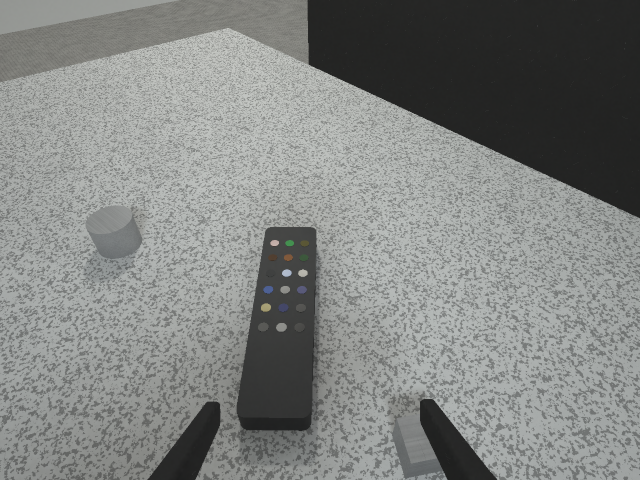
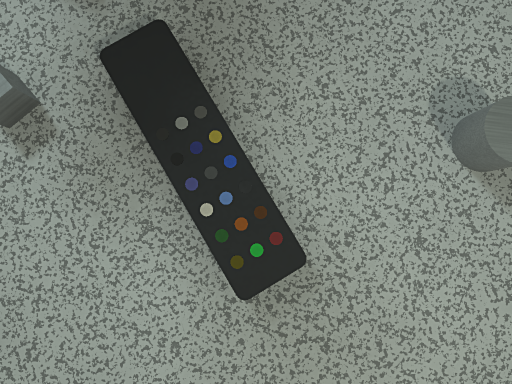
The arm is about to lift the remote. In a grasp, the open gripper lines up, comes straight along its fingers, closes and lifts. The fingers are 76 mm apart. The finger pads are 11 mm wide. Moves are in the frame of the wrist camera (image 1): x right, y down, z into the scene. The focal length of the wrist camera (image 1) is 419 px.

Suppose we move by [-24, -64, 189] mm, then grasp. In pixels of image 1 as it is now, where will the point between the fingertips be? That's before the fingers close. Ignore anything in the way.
[290, 242]

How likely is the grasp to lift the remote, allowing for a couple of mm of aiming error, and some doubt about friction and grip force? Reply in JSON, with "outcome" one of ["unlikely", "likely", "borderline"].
{"outcome": "likely"}
